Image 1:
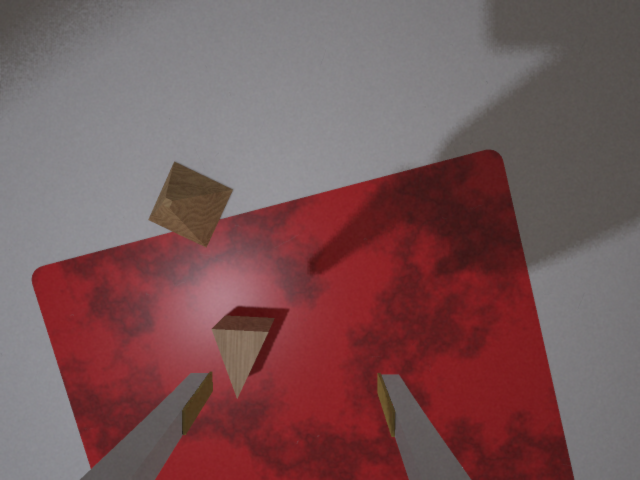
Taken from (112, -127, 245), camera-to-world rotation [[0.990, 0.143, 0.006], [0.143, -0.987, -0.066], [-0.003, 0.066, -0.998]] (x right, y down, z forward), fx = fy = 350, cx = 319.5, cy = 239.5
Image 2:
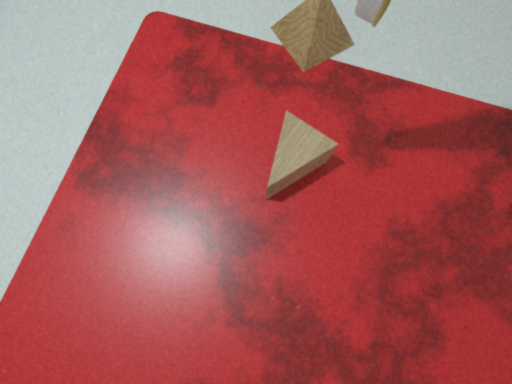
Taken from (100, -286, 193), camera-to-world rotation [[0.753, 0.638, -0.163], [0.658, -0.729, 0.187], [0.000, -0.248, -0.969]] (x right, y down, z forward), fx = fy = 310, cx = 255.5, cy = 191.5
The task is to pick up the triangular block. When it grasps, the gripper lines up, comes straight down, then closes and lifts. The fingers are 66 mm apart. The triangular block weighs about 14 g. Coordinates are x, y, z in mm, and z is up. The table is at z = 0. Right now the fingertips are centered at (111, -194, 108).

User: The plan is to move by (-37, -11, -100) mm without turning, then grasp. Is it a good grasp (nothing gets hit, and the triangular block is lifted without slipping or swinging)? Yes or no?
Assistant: Yes
